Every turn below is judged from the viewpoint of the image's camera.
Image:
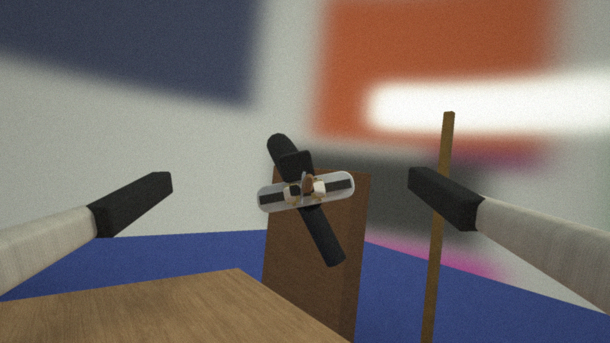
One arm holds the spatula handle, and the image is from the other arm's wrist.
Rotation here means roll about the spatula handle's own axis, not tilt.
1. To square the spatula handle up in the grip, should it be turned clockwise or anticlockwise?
Anticlockwise
